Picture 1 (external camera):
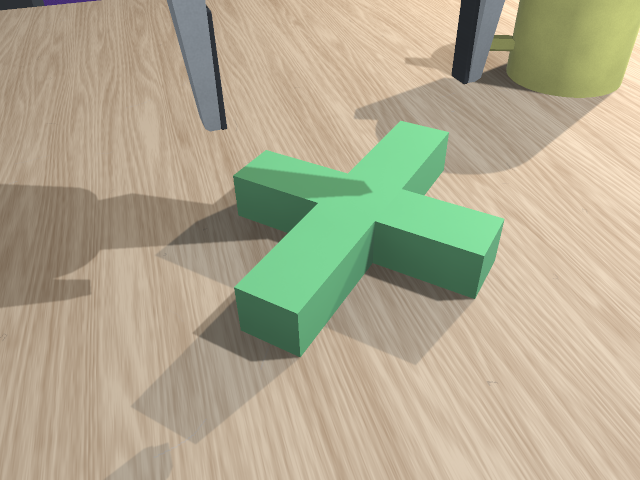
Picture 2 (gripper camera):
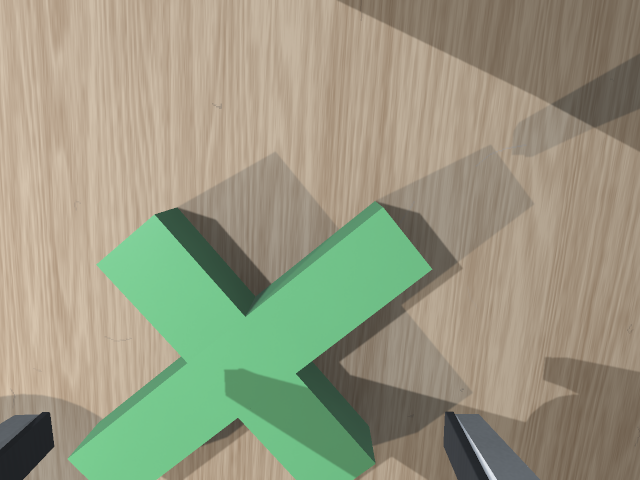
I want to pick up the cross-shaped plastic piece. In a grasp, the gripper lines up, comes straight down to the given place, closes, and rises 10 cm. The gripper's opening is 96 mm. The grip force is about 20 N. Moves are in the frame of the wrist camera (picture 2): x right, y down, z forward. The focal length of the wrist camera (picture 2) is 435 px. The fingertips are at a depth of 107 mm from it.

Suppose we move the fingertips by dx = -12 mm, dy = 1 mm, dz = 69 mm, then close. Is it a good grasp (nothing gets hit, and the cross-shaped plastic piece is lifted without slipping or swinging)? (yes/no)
yes

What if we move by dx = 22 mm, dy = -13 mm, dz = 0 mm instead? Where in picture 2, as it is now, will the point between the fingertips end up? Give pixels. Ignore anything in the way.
(338, 375)

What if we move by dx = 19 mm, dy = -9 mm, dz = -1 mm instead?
(326, 392)
